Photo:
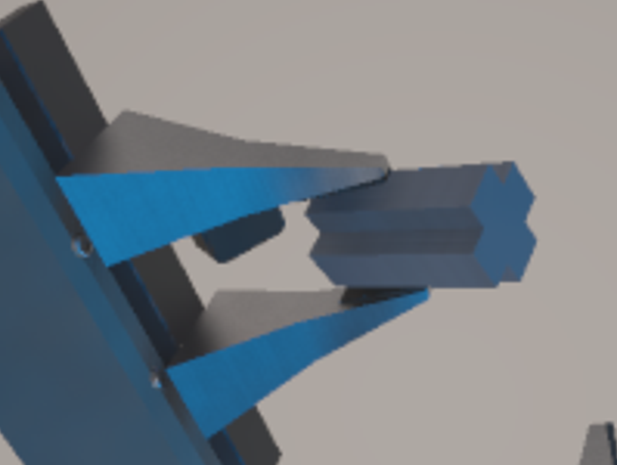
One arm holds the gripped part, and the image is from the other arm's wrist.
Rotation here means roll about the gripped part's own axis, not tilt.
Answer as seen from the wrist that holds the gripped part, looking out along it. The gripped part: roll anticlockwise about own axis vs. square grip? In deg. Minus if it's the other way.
-19.2
